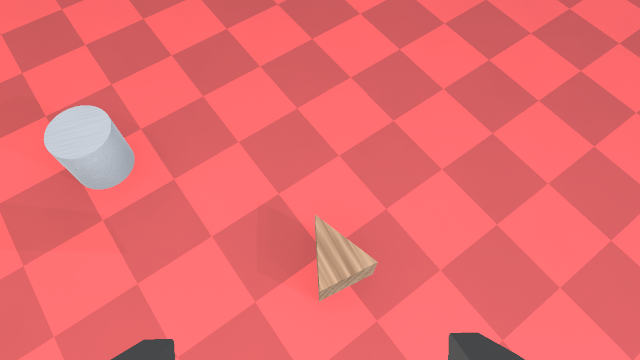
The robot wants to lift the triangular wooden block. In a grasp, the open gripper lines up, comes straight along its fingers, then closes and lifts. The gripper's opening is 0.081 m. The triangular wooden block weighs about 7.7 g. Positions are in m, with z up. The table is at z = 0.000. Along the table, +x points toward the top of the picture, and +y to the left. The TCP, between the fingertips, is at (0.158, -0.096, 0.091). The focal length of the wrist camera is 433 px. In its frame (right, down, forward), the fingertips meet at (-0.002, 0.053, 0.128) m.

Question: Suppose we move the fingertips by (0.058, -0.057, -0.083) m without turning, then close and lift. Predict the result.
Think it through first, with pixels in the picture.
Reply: Open fingertips: (345, 259) and (497, 256)
Their height above the table: 0.009 m
Way in: a finger hits the triangular wooden block at (337, 281).
Answer: A finger hits the triangular wooden block on the way in.
